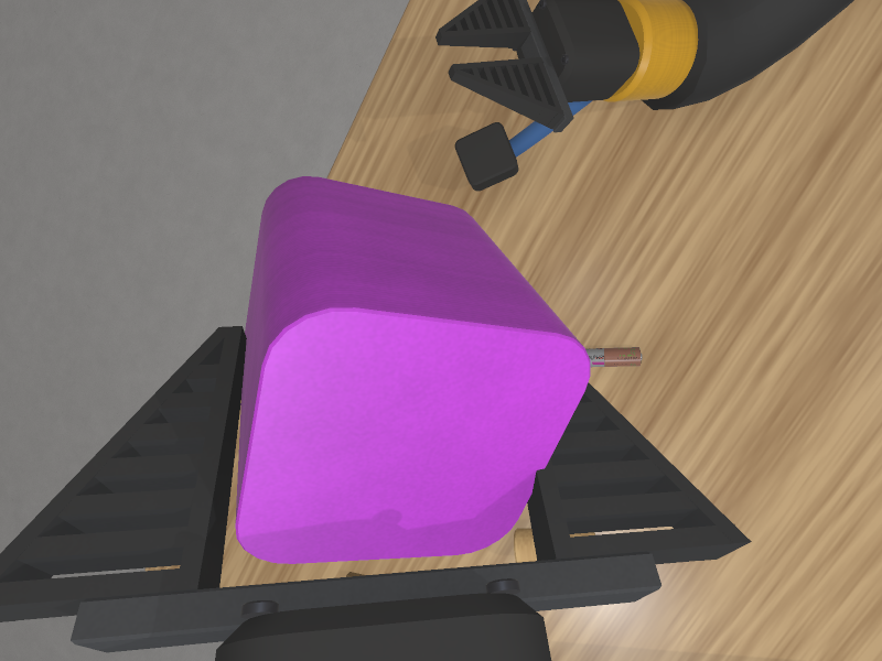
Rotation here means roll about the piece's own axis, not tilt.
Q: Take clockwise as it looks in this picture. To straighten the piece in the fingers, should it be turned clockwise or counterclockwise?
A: counterclockwise
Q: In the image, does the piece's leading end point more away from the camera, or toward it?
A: away
